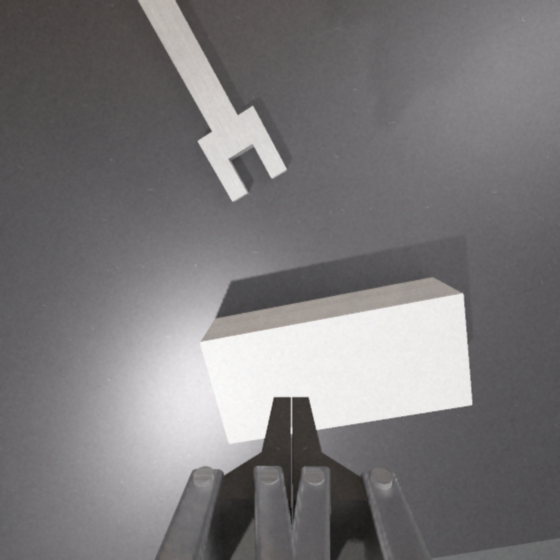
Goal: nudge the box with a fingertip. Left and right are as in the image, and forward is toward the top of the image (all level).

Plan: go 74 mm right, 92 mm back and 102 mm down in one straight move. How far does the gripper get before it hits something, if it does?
All the way
